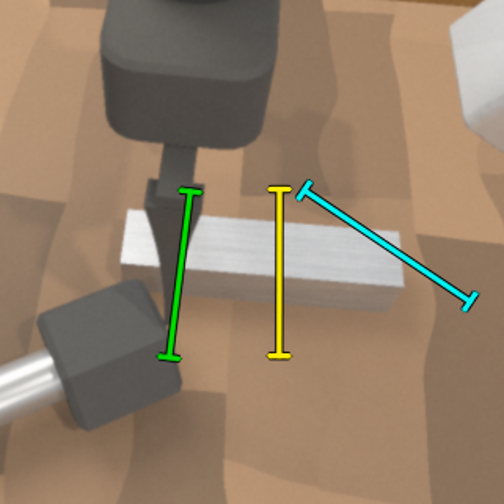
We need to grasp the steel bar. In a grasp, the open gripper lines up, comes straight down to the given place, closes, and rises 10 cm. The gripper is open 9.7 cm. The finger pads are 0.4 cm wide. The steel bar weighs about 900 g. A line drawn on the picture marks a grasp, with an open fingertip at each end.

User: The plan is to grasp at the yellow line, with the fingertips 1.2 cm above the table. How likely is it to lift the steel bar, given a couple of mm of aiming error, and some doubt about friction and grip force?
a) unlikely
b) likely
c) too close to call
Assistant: b
